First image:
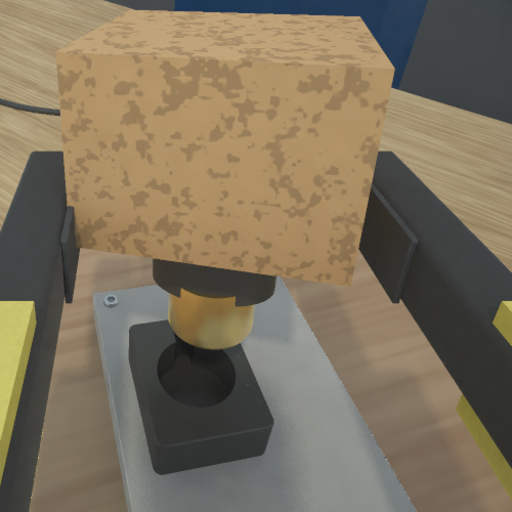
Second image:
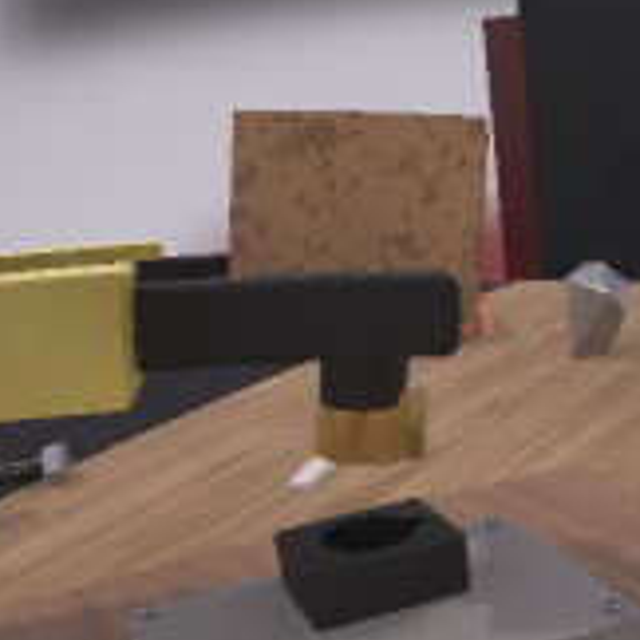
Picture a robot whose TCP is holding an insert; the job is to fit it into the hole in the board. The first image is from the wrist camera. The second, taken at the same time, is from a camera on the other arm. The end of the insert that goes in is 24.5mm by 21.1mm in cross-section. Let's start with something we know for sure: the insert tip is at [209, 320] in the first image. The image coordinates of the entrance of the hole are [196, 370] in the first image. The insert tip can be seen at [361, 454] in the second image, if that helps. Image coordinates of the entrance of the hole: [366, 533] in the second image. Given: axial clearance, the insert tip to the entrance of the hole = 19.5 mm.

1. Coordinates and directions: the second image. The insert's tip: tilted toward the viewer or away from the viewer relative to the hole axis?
Toward
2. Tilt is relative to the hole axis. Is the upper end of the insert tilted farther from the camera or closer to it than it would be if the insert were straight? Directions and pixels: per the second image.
farther
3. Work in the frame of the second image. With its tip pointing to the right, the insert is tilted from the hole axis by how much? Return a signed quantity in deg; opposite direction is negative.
-9
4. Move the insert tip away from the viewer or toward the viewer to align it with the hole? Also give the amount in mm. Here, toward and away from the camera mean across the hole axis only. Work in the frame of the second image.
Away, 2 mm
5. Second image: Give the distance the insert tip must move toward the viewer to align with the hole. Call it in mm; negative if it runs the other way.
-2
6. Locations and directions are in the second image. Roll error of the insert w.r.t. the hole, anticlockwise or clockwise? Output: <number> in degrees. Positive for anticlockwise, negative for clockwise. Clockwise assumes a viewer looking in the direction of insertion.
-27
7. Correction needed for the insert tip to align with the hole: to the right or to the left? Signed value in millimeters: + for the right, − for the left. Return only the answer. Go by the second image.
-1
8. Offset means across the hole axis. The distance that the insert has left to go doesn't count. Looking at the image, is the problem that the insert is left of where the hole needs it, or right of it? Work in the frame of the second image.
It's right of it.
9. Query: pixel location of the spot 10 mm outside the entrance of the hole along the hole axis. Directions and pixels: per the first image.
[199, 347]
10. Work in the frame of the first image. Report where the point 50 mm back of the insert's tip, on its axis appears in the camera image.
[221, 136]
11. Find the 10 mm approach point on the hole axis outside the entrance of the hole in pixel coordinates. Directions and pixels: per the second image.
[361, 492]
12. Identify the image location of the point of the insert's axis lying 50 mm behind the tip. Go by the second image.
[370, 225]
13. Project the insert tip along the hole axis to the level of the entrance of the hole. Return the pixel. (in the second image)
[371, 535]
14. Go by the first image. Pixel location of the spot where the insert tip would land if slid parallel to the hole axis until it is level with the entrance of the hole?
[202, 368]
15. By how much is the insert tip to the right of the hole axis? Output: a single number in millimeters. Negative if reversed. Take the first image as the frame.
2
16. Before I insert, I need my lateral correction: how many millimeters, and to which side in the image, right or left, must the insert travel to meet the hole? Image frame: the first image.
2 mm, left
